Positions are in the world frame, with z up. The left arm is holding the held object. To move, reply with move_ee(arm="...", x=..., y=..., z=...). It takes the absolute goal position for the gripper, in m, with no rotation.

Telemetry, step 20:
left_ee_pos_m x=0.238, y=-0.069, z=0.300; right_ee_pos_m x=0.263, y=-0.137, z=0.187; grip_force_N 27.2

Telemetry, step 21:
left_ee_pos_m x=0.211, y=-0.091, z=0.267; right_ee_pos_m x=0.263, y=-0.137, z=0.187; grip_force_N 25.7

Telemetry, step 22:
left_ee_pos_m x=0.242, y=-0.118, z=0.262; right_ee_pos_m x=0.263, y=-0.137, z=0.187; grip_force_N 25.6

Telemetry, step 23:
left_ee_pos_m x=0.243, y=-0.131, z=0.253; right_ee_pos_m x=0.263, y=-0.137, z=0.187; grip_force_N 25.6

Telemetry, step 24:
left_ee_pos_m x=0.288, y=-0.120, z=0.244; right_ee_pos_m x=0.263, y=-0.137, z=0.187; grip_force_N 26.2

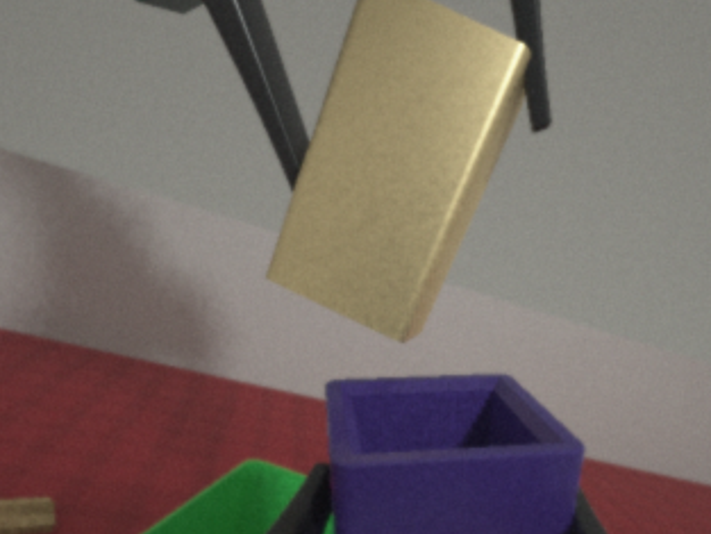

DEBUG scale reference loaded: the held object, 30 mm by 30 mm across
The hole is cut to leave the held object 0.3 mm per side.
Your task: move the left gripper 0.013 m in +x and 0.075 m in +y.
move_ee(arm="left", x=0.301, y=-0.045, z=0.244)

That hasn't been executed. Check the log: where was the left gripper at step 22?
x=0.242, y=-0.118, z=0.262
